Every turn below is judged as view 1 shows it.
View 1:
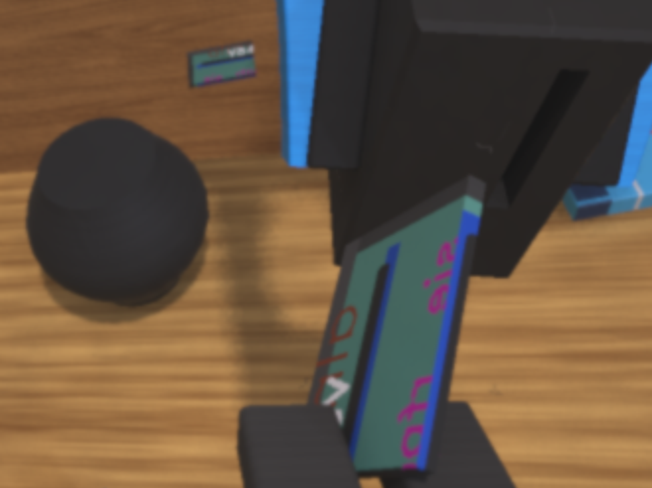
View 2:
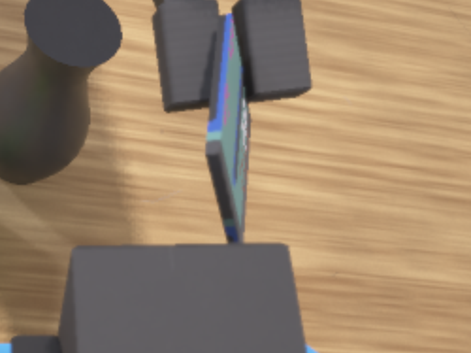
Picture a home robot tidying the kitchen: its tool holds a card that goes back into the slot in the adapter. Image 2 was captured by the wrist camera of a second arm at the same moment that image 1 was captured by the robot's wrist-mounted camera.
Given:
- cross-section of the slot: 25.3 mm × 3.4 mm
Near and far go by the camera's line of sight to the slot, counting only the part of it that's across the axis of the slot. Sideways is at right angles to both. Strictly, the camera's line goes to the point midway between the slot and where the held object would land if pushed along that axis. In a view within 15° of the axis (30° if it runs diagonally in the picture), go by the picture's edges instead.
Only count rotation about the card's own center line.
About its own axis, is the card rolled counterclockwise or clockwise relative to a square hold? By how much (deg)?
19 degrees clockwise
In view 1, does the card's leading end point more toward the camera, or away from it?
Away
